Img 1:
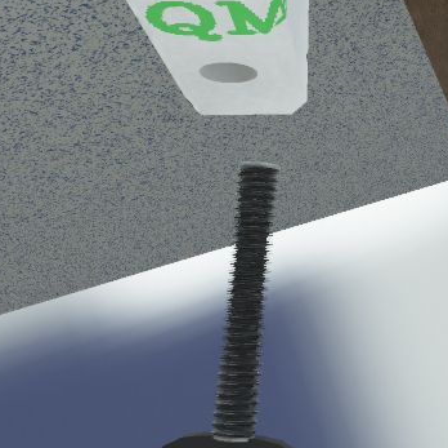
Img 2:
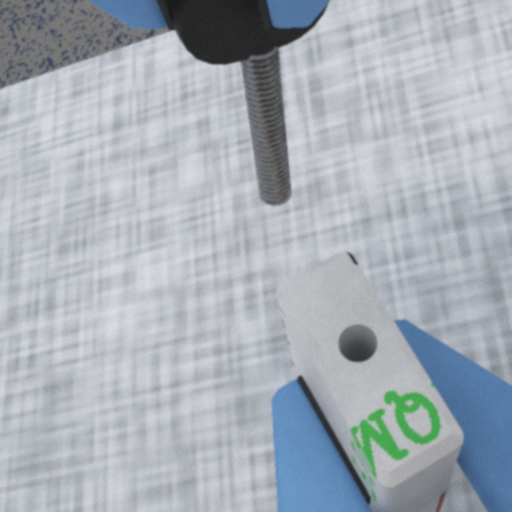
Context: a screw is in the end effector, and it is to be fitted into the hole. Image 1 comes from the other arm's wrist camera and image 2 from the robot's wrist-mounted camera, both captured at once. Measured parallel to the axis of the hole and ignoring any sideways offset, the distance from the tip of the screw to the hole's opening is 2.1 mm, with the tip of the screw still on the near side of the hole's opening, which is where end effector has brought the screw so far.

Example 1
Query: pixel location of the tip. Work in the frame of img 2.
x=275, y=194
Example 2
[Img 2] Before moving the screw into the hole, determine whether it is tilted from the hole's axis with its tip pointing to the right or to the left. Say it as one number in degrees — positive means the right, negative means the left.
-1.4
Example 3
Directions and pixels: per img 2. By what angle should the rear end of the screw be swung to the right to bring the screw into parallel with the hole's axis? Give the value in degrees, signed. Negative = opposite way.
-1.4
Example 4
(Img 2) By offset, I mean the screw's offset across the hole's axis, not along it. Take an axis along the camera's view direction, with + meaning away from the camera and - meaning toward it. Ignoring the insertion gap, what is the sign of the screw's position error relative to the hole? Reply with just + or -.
+
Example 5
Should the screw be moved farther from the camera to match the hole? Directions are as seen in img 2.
No
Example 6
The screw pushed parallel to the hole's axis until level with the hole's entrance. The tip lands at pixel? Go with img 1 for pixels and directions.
x=260, y=149
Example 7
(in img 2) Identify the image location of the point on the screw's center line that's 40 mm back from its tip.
x=255, y=16
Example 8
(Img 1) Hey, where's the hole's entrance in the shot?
x=228, y=73
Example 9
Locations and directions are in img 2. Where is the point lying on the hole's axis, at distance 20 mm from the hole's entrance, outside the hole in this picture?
x=356, y=290
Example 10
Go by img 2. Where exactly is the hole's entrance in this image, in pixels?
x=357, y=343
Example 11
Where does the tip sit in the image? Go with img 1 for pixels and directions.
x=259, y=164
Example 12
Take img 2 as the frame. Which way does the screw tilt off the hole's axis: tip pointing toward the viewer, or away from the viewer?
toward
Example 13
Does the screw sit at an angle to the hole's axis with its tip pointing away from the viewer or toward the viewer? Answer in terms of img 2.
toward
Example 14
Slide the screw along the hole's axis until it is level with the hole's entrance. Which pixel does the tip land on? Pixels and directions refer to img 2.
x=276, y=200
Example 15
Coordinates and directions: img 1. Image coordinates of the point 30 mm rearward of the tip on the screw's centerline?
x=236, y=398
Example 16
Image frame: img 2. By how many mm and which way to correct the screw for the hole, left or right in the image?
10.9 mm right
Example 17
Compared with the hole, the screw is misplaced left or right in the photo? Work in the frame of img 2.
Left
